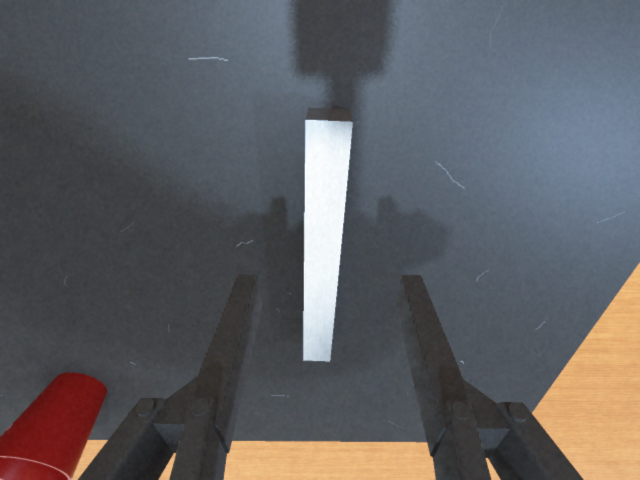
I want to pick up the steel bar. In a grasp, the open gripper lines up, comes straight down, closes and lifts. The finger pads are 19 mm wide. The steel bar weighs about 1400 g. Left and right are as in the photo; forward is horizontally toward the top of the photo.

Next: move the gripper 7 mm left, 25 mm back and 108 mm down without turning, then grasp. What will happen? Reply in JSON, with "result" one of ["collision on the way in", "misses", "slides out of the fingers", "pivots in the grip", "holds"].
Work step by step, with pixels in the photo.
Open fingertips: (279, 211) and (359, 211)
Their height above the table: 13 mm
Way in: clear.
The fingers overlap it by 15 mm from their tips.
Width at the pads: 27 mm
Once gripped, the pads press on it head-on.
Weight: about 1400 g
Center of mass: (321, 262), 50 mm horizontally from the middle of where it's gripped
That's more twist than the pads can resist.
Answer: {"result": "pivots in the grip"}
